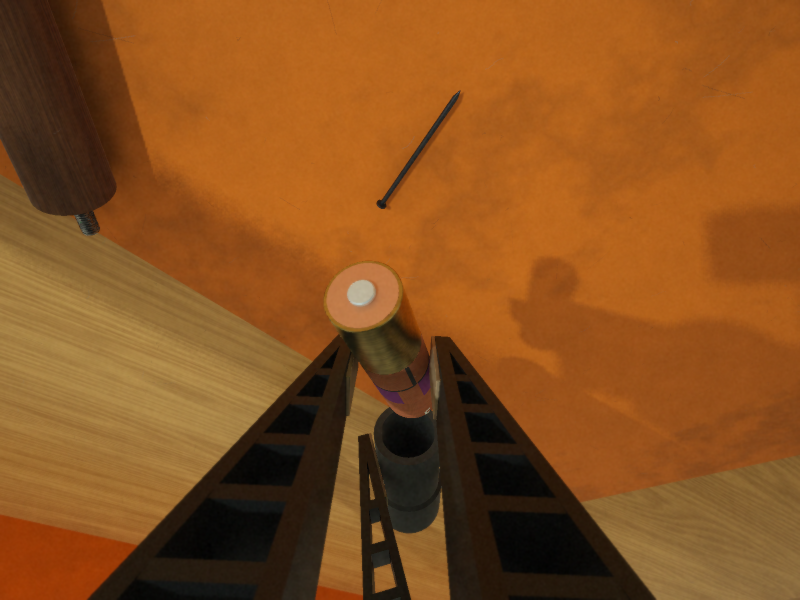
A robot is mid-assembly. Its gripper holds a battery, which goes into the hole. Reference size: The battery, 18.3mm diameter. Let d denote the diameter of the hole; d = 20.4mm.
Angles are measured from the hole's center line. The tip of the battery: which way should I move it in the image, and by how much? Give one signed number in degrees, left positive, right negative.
10°
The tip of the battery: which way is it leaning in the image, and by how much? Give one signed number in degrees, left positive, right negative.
-10°
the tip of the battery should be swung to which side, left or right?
left
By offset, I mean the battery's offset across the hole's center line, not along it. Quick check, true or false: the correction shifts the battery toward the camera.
False
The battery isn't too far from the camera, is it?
No, it isn't.
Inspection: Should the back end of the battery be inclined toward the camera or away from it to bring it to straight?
The back end should be inclined 13° away from the camera.
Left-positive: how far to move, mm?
1.9 mm
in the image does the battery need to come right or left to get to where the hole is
left
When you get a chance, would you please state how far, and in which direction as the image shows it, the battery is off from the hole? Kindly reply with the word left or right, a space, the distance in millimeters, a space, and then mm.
right 1.9 mm
